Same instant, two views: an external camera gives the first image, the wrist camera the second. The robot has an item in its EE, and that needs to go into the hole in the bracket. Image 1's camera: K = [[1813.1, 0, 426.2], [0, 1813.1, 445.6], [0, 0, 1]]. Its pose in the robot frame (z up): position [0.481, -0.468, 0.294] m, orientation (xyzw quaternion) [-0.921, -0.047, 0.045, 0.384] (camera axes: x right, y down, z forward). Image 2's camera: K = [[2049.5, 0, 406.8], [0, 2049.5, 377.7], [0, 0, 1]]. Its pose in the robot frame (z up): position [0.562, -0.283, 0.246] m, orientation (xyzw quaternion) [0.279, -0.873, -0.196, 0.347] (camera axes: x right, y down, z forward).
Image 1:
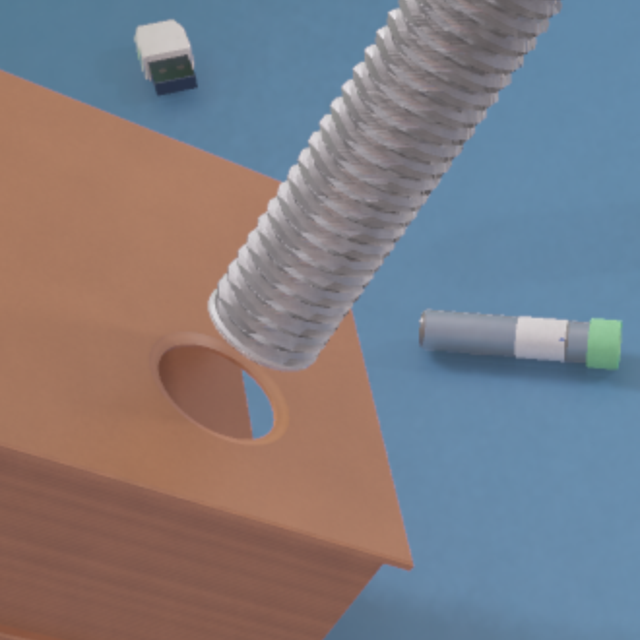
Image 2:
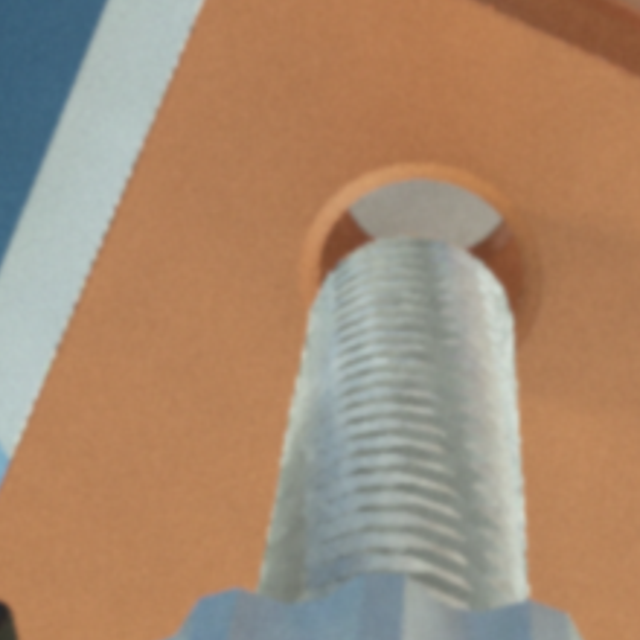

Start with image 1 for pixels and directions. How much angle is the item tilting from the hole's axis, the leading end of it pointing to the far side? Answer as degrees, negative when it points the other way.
0
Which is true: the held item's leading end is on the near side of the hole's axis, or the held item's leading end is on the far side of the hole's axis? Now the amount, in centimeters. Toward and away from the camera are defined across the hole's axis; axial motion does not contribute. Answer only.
0.06 cm to the far side
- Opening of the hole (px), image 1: [220, 387]
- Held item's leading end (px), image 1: [261, 330]
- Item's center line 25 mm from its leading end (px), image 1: [339, 213]
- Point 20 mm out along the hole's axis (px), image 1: [280, 298]
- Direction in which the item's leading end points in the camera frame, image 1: [-0.52, 0.67, 0.52]
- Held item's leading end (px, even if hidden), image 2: [410, 326]
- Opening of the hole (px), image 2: [420, 280]
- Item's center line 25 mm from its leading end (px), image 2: [404, 429]
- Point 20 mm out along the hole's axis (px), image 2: [415, 351]
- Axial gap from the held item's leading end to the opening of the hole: 1.29 cm
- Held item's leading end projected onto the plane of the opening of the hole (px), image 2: [414, 282]
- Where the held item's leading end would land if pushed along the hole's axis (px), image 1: [223, 386]
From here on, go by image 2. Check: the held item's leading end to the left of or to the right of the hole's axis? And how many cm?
0.06 cm left
